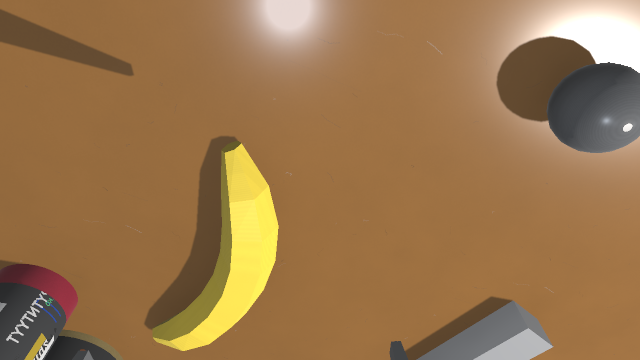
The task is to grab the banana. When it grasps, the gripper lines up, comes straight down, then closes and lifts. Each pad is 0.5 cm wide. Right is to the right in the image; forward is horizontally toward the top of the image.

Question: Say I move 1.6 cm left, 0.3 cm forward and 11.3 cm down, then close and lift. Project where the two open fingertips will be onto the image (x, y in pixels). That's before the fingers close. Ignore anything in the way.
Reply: (163, 141) and (319, 137)

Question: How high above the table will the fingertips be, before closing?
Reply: 0.5 cm

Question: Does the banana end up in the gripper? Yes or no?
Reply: No
